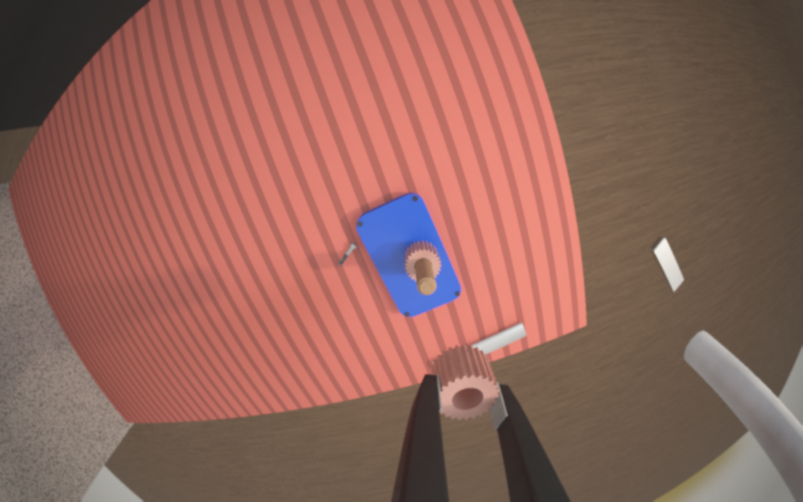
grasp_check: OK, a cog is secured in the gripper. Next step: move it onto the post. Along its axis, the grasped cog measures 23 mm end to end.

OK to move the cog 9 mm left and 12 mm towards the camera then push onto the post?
Yes. It's already straight, so go ahead.
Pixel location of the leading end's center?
[460, 367]
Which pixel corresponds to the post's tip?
[426, 287]
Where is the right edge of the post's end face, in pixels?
[433, 286]
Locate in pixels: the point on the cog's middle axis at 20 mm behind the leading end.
[466, 394]
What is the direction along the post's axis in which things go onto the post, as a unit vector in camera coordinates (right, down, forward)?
[-0.01, -0.35, 0.94]
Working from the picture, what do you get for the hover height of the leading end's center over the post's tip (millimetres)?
73 mm
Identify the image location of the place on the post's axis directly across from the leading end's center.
[438, 352]
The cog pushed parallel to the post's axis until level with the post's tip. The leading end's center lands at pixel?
[443, 299]
